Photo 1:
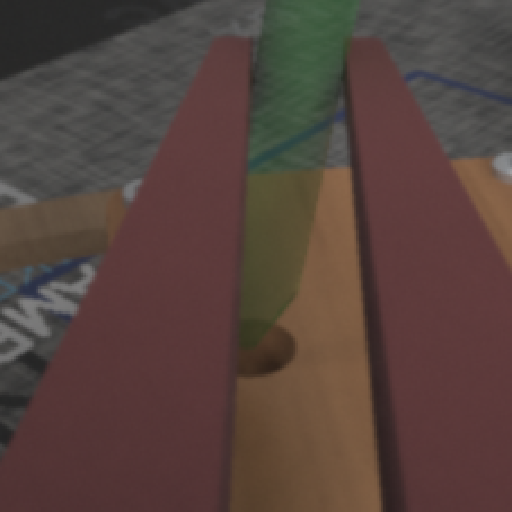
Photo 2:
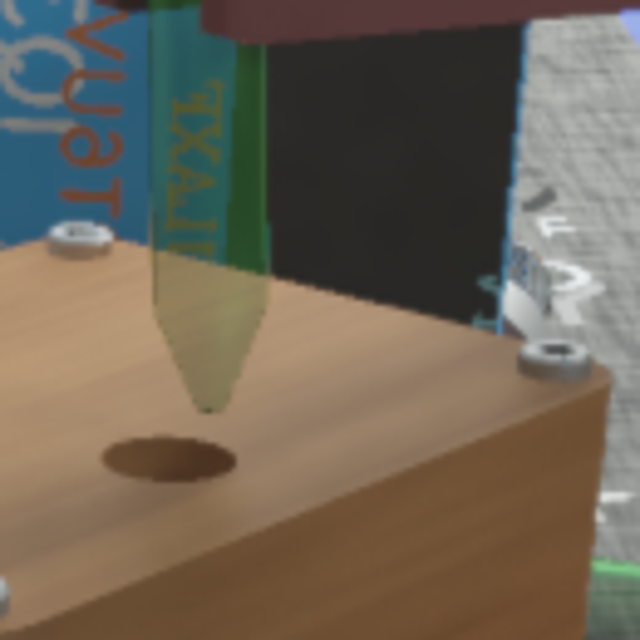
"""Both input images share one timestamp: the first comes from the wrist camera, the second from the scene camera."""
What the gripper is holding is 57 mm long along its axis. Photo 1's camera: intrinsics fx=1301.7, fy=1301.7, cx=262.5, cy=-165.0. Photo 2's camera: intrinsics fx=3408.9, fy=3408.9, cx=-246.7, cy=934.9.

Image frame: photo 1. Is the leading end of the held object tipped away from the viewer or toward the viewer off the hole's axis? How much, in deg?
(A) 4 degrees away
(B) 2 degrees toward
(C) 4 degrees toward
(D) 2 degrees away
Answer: A
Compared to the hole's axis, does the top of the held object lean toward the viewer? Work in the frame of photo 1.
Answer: Yes
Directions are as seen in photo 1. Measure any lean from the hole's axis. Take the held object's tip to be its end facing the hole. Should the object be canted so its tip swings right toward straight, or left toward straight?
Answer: Right
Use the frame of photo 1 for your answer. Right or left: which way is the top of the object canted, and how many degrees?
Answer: Right, 9 degrees
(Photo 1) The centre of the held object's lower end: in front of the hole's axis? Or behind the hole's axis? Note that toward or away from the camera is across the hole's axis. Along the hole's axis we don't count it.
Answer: In front
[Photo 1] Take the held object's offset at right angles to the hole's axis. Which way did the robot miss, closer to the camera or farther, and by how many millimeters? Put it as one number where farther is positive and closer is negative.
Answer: -4.1 mm
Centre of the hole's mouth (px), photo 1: (248, 347)
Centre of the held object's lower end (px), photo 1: (245, 342)
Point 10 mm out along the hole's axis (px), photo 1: (248, 269)
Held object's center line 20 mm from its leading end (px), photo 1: (275, 189)
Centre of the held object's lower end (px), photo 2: (210, 410)
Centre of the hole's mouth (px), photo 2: (168, 459)
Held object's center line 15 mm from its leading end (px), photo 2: (208, 223)
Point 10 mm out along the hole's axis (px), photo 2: (174, 340)
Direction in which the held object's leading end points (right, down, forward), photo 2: [0.05, 0.95, 0.29]
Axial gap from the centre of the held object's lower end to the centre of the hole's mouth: 0.0034 m
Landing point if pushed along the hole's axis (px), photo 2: (208, 449)
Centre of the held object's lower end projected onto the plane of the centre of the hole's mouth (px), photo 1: (245, 369)
